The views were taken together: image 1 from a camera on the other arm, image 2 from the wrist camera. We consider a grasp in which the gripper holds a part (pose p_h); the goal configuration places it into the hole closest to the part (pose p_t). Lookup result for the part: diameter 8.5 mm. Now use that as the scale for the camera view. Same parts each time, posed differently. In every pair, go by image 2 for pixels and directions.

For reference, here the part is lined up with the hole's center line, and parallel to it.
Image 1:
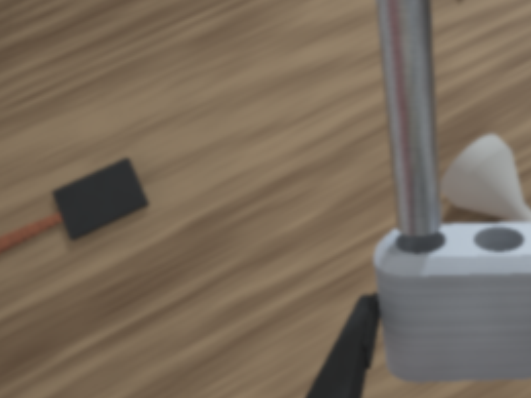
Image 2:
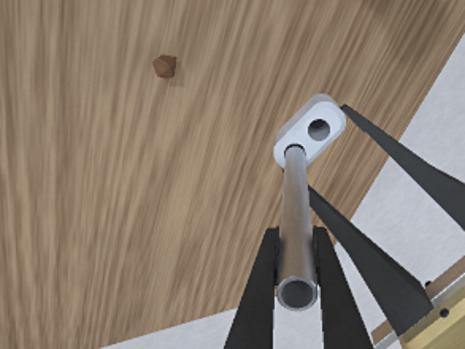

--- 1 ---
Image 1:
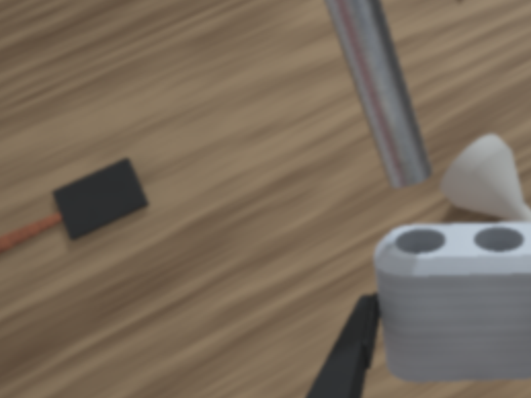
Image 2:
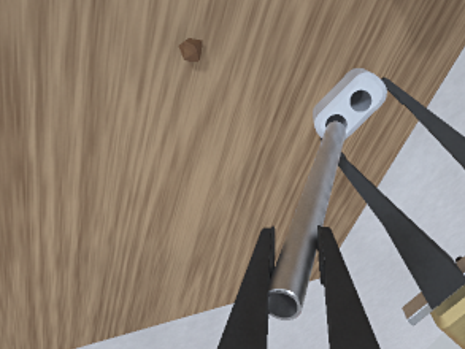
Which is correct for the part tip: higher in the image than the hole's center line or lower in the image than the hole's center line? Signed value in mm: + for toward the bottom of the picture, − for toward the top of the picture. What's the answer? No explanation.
0
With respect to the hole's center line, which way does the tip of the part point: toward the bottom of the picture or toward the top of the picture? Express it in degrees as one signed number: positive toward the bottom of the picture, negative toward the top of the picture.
-8
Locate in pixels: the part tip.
[335, 131]
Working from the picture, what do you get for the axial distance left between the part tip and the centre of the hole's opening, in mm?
13 mm

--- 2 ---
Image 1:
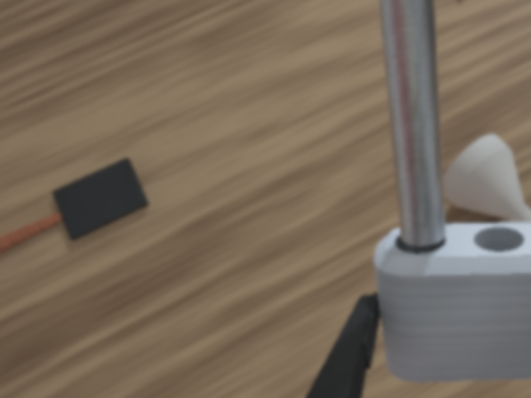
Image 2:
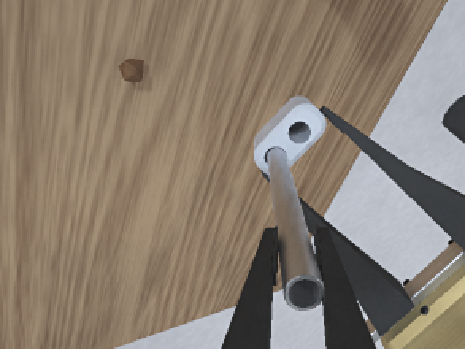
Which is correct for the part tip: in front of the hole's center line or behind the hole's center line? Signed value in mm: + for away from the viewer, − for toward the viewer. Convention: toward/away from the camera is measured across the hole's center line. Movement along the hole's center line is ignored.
0
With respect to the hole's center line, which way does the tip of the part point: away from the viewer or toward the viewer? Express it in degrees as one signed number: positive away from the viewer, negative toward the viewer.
0
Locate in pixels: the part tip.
[276, 157]
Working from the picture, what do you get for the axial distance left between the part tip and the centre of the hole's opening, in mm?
1 mm
